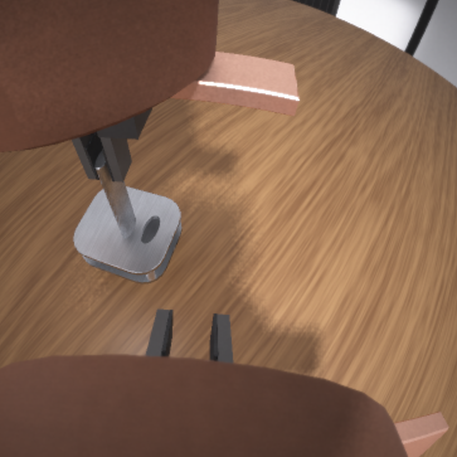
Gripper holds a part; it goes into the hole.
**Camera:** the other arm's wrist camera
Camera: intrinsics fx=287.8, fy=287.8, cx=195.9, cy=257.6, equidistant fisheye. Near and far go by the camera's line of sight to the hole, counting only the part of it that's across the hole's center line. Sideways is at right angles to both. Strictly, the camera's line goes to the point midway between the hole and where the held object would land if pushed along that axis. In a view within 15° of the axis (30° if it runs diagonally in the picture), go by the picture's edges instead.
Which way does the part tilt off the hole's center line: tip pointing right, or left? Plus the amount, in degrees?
0 deg
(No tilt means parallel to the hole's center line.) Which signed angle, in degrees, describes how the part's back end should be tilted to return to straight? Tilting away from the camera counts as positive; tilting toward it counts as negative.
-5°
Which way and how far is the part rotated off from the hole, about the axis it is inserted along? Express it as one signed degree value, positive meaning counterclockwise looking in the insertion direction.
+9°
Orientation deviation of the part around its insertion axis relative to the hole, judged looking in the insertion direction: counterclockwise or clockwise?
counterclockwise
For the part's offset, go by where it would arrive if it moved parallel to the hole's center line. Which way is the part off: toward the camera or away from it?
Away from the camera, 5 mm.
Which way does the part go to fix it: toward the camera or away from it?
Toward the camera, 5 mm.
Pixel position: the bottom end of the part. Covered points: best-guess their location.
(129, 227)
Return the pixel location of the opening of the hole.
(150, 229)
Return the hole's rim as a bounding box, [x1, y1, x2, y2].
[140, 215, 160, 243]
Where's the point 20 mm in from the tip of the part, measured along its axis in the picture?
(120, 202)
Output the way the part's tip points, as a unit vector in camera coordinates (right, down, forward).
[0.02, 0.49, 0.87]
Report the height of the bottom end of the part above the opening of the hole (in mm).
1
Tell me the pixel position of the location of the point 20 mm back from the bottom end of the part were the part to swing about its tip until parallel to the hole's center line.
(121, 205)
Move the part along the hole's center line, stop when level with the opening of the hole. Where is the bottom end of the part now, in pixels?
(129, 227)
